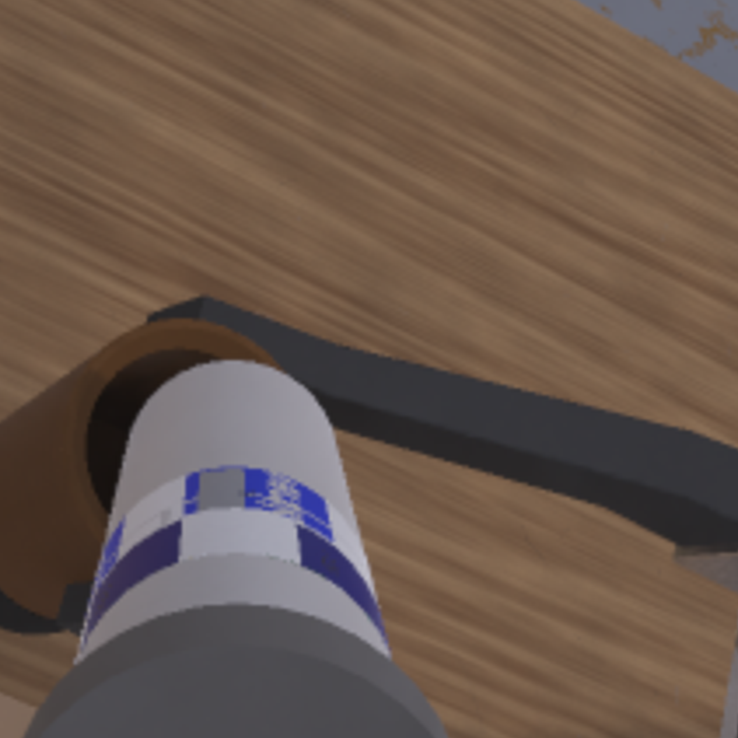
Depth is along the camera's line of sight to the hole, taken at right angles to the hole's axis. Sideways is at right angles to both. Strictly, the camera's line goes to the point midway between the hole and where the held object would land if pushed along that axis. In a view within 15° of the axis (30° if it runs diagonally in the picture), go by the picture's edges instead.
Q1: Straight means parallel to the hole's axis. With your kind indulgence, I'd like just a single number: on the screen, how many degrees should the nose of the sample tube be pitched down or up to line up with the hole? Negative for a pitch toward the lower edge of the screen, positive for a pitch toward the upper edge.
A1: -12°
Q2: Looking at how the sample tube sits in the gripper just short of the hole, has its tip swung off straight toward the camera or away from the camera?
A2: Its tip has swung 30° away from the camera.
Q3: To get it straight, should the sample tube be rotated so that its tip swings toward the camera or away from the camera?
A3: Toward the camera
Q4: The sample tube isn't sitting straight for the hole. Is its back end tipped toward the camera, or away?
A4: Toward
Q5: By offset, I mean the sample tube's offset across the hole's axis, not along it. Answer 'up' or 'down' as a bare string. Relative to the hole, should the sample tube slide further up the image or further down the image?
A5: up
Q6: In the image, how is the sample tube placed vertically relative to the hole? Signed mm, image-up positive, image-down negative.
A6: -3.2 mm
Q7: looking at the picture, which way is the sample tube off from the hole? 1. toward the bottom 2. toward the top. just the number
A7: 1
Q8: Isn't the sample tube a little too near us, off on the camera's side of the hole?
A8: Yes
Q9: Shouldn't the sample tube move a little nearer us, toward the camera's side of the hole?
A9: No
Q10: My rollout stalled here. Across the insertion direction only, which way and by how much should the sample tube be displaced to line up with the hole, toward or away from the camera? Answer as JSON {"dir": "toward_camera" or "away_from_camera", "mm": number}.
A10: {"dir": "away_from_camera", "mm": 3.1}
